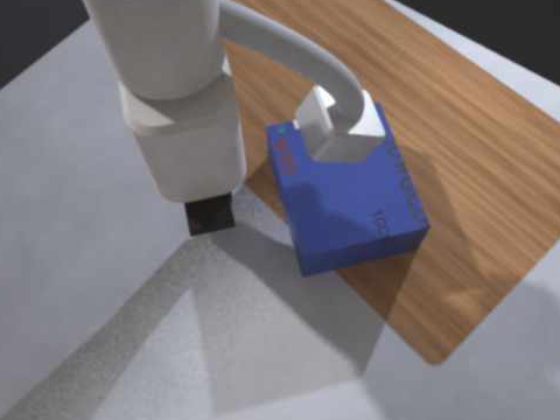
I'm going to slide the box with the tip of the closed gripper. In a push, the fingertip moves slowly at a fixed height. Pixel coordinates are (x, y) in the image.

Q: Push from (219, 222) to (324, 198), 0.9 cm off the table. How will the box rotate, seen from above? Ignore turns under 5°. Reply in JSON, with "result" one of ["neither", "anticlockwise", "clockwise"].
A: {"result": "neither"}
